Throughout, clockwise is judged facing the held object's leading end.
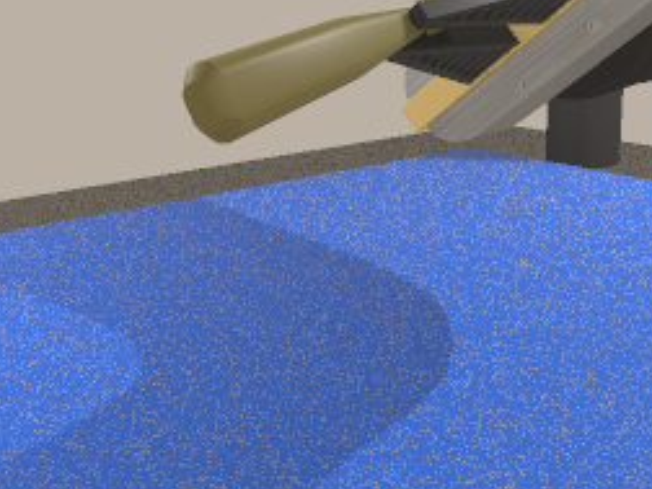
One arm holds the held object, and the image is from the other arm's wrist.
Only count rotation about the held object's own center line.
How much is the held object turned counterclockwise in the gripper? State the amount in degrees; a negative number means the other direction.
-18.5
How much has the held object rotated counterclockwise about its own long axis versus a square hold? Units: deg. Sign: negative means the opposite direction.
-18.5
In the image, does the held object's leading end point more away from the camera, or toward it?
toward
